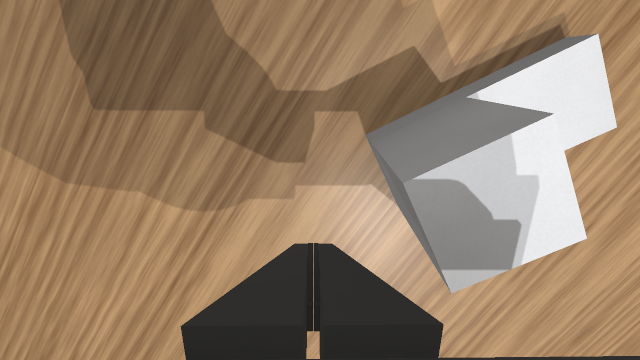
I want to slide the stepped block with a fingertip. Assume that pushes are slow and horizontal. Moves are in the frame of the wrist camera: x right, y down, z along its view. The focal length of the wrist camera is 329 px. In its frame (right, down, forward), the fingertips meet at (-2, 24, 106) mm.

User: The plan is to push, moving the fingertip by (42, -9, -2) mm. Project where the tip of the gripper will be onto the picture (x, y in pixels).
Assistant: (446, 225)

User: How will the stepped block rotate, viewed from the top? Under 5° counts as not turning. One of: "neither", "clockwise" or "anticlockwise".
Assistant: anticlockwise

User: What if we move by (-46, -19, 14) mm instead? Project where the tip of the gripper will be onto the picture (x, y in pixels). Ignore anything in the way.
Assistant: (189, 194)

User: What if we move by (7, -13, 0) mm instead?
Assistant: (336, 212)

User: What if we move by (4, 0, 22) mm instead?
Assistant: (324, 240)

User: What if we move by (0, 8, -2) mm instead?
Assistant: (313, 280)

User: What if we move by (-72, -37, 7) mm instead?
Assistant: (105, 140)
